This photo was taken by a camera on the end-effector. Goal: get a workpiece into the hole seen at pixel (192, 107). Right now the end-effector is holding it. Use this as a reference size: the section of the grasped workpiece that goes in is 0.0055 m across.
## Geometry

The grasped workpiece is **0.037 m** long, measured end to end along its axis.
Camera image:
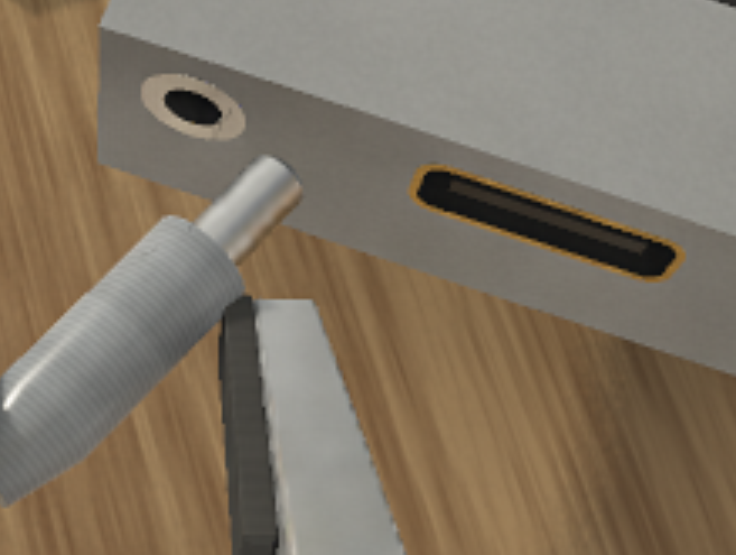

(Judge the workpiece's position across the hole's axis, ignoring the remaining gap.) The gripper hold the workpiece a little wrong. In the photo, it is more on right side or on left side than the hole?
Right side
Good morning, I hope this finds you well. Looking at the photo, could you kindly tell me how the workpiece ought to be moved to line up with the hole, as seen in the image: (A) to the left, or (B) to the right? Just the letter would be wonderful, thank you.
A
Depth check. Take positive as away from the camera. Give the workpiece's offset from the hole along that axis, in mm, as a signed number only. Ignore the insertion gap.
-9
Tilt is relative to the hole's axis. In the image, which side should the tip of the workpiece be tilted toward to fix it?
Left
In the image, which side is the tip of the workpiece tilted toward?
Right
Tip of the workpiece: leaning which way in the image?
Right
